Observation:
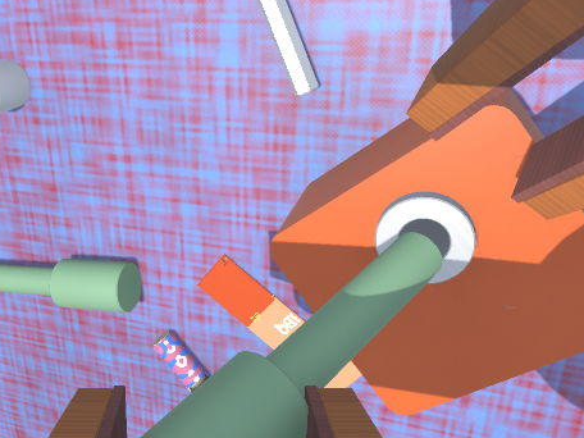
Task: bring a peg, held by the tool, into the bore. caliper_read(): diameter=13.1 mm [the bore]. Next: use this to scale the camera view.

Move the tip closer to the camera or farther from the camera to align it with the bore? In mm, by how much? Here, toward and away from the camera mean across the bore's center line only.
1 mm farther

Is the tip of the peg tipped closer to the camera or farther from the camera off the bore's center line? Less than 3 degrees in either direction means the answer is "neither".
closer

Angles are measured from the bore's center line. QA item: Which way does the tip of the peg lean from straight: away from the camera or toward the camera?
The tip leans 14° toward the camera.

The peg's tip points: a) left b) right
b
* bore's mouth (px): (423, 242)
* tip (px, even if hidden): (421, 251)
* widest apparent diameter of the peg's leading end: 41 px
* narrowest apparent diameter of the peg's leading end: 28 px
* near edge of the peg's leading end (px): (421, 235)
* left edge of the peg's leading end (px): (404, 243)
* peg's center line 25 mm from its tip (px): (364, 306)
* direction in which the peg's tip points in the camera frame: [0.71, -0.49, 0.51]
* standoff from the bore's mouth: 8 mm
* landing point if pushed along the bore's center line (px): (423, 238)
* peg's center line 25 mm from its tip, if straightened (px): (415, 300)
